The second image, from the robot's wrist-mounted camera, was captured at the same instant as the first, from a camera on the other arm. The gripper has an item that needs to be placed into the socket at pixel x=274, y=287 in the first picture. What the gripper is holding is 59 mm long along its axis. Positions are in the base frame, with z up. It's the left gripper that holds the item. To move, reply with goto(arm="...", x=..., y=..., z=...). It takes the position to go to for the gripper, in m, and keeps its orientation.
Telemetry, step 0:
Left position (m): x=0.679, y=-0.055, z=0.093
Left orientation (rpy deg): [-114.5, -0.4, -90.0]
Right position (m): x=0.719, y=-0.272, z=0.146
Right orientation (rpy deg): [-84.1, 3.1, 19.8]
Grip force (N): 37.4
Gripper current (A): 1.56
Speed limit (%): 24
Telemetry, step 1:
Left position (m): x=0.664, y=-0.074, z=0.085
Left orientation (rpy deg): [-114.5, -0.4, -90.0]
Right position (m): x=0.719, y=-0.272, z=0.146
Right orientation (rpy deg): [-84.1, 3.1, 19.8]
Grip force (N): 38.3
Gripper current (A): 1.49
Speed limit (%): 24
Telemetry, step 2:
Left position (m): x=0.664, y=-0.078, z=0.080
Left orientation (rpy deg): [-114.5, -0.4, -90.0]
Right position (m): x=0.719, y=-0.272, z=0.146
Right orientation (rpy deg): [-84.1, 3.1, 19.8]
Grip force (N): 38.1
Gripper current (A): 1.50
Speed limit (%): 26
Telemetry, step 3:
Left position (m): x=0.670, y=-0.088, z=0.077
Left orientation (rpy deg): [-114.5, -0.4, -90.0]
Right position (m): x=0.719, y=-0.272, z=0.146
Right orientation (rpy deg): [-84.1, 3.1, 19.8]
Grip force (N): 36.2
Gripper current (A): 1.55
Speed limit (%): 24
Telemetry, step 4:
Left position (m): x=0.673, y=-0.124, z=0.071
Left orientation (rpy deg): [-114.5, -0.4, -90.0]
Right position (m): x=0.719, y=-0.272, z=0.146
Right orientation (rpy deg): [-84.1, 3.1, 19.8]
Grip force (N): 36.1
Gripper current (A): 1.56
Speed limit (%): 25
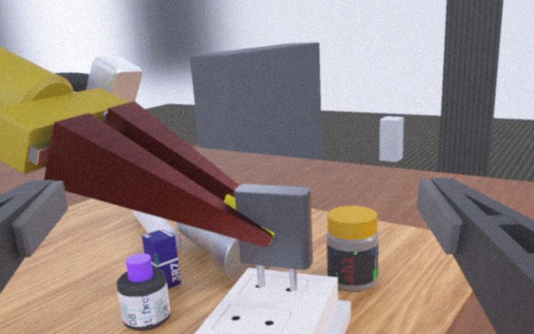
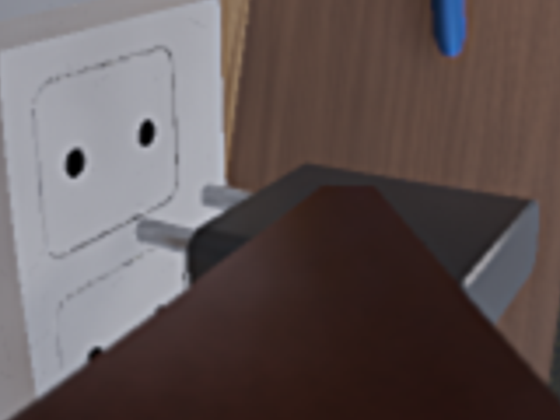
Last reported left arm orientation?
[-114.5, -0.4, -90.0]
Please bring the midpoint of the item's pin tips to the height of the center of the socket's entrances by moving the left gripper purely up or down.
goto(arm="left", x=0.673, y=-0.124, z=0.064)
